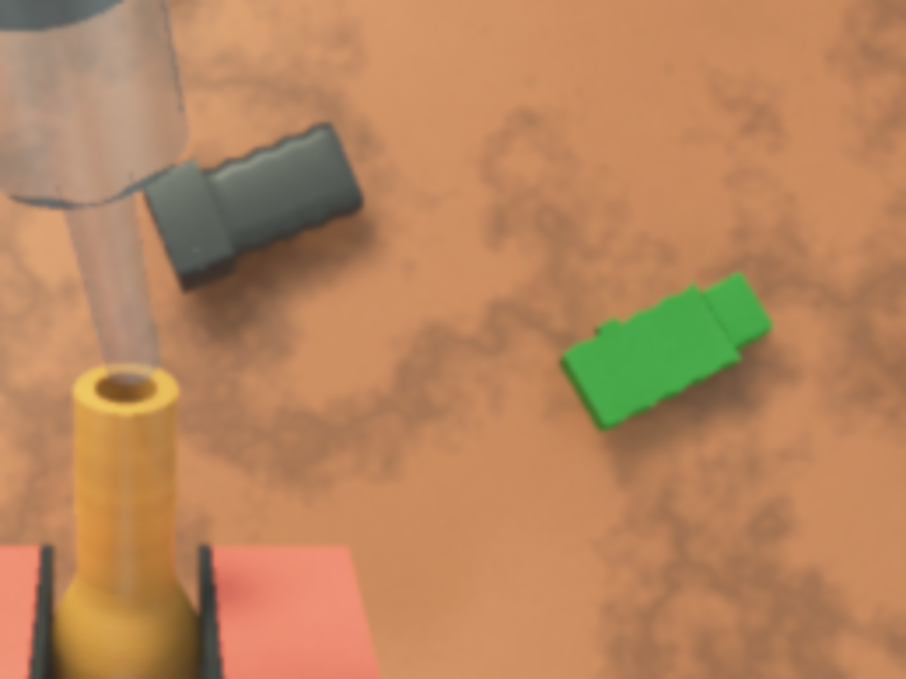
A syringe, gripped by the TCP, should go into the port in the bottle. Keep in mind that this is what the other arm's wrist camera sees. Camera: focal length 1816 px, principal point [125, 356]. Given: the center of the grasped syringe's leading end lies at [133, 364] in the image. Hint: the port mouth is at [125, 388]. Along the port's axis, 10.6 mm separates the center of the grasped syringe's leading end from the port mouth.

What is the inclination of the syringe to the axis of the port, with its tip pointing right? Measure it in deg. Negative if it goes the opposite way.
9
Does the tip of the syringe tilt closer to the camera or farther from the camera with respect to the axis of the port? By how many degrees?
14° farther
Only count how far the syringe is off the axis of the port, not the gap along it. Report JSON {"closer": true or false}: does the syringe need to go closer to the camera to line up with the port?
{"closer": false}
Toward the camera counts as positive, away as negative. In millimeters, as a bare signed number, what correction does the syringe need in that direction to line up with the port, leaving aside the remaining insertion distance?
-15.6
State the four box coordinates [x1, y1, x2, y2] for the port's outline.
[93, 372, 157, 404]
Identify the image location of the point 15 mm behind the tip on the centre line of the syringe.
[98, 204]
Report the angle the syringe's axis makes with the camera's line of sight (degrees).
48
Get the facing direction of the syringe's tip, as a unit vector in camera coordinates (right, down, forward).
[0.16, 0.73, 0.66]
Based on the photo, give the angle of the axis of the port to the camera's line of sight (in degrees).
61
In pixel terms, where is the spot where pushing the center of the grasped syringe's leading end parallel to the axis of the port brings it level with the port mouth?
[133, 487]
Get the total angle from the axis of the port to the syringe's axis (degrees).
17
